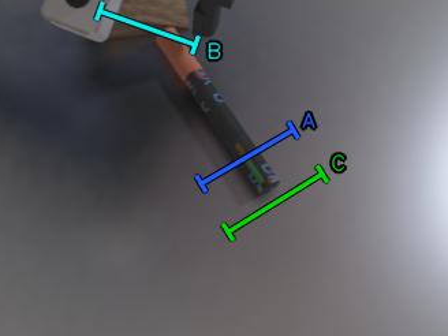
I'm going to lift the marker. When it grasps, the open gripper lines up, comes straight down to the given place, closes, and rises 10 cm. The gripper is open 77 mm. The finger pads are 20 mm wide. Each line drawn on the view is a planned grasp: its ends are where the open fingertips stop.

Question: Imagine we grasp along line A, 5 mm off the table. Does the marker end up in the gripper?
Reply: Yes
